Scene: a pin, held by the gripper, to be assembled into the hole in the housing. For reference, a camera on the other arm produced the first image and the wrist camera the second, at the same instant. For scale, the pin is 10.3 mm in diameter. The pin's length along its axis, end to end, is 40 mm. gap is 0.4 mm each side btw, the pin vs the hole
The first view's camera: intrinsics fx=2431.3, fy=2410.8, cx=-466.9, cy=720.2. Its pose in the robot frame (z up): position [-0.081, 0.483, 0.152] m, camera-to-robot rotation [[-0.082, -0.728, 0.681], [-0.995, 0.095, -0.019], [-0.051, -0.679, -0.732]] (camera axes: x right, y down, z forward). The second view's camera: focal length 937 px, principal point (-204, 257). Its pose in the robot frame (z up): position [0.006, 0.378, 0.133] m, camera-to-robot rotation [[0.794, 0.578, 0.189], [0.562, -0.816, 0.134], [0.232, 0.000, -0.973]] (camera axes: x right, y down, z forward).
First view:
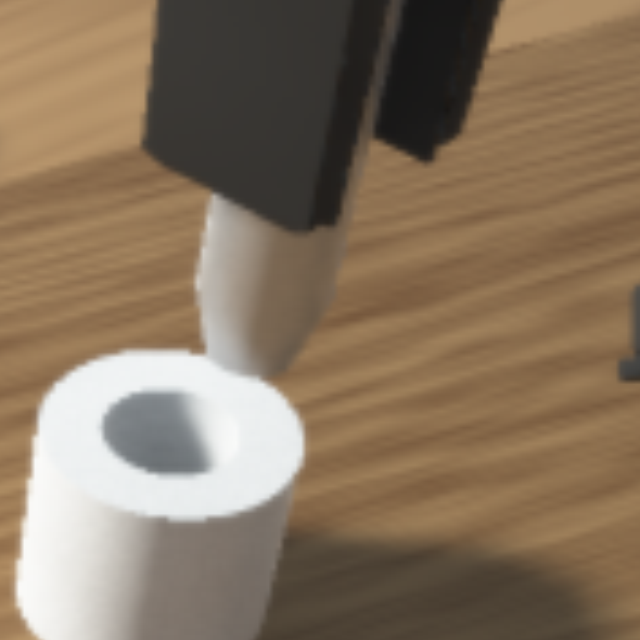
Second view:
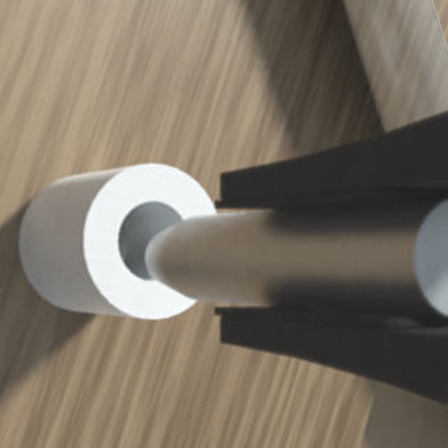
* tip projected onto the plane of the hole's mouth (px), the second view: (125, 257)
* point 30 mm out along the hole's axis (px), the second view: (324, 236)
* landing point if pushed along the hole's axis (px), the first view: (231, 444)

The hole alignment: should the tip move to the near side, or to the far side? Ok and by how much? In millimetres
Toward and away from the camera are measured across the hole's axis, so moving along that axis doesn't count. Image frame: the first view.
far side, 0.5 mm
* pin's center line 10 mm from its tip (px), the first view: (272, 247)
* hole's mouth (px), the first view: (170, 431)
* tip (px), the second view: (169, 257)
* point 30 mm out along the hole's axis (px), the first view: (227, 120)
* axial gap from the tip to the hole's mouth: 9.8 mm
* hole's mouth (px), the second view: (153, 241)
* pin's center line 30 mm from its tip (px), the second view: (365, 257)
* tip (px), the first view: (251, 350)
